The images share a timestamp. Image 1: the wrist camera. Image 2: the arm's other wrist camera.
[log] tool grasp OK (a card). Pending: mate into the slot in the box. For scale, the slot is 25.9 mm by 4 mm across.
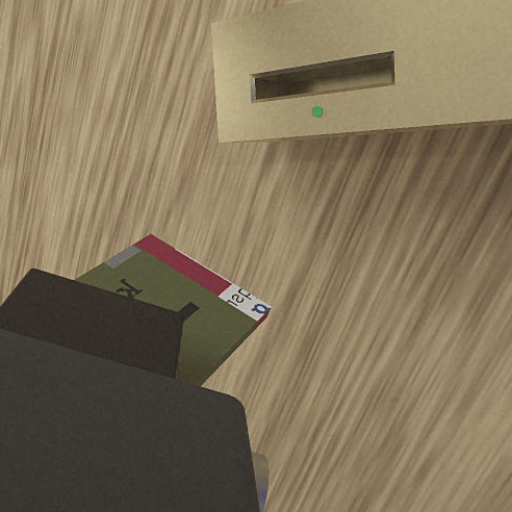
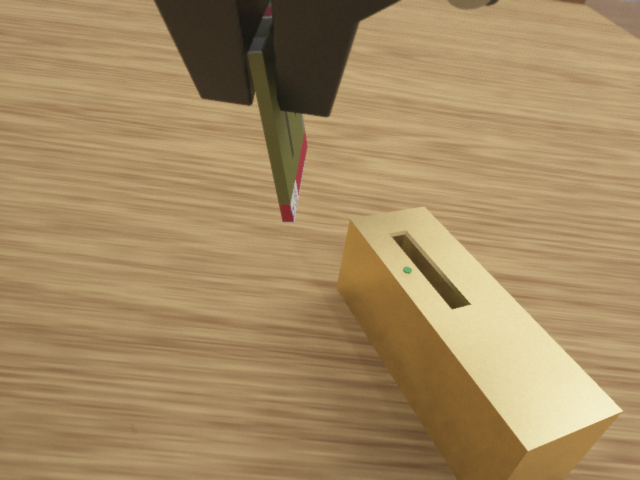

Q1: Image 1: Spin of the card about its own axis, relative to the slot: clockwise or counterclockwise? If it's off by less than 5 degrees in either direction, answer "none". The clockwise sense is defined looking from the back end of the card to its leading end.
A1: Clockwise
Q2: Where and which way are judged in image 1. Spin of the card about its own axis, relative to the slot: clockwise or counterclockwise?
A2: Clockwise
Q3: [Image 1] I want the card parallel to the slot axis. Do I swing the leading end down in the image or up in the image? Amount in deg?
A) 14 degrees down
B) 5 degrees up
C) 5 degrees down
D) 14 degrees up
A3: A
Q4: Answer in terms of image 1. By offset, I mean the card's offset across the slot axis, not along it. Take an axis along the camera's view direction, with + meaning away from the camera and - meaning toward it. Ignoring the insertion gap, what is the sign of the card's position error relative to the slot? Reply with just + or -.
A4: +
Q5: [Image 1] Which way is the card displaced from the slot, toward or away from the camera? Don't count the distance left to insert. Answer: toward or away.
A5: away
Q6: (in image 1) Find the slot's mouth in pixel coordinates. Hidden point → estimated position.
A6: (316, 79)
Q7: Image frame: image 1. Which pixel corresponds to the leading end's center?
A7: (207, 272)
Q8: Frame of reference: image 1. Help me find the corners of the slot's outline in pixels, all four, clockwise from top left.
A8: (252, 77), (390, 55), (390, 81), (253, 99)
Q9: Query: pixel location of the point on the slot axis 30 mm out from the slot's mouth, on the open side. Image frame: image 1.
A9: (212, 60)
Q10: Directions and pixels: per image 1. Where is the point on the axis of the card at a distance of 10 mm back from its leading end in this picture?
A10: (169, 302)
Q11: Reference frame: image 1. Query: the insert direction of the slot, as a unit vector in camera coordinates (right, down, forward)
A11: [0.58, -0.15, 0.80]
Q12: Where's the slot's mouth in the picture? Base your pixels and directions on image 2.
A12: (427, 266)
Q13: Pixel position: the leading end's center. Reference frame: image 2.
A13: (296, 182)
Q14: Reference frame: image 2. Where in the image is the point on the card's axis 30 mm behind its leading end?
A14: (270, 30)
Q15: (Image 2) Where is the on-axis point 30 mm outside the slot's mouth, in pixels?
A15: (466, 151)
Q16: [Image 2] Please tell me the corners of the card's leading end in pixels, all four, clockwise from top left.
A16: (297, 147), (307, 147), (294, 223), (282, 223)
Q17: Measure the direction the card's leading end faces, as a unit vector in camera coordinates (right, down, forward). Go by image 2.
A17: [0.11, 0.71, 0.70]
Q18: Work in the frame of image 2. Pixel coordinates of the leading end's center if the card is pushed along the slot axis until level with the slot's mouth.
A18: (287, 261)
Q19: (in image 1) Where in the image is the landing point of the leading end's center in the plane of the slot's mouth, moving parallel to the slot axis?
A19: (272, 250)
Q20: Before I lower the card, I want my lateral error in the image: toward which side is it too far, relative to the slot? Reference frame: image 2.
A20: The left.
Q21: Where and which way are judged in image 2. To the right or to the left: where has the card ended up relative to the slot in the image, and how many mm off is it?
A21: To the left, 31.0 mm
